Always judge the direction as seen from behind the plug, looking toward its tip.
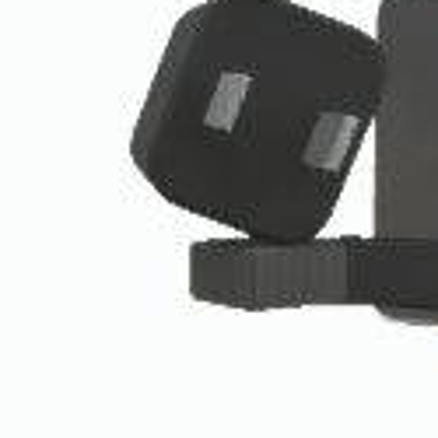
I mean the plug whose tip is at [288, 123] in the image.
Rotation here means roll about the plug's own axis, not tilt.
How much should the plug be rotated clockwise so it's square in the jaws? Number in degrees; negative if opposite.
22
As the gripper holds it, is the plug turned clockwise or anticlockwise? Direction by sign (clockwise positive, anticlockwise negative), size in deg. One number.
-22
